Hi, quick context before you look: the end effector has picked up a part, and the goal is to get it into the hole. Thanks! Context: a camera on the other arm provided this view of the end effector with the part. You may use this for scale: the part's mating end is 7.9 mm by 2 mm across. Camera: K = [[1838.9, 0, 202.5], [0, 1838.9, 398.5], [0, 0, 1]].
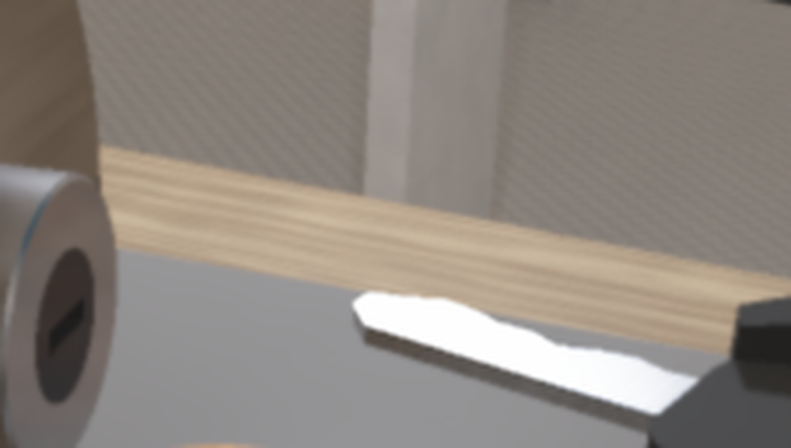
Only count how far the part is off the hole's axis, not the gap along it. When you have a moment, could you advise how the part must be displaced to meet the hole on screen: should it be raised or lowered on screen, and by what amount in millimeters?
Lowered, 5 mm
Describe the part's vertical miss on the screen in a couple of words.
Too far up
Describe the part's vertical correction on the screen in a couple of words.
Move it down
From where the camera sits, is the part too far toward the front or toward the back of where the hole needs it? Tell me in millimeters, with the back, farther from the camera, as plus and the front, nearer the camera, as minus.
+10 mm
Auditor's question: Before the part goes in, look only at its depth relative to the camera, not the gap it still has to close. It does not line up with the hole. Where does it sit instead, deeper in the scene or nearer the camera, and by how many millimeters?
Deeper in the scene, 10 mm
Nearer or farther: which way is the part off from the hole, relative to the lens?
Farther
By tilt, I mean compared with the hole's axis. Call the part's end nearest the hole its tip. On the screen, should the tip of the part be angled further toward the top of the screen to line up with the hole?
No
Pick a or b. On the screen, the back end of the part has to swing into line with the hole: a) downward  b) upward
b
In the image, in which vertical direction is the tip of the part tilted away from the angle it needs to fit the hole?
Up
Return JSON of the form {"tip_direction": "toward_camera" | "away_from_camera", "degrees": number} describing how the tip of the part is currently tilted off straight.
{"tip_direction": "away_from_camera", "degrees": 19}
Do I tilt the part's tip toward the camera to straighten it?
Yes.
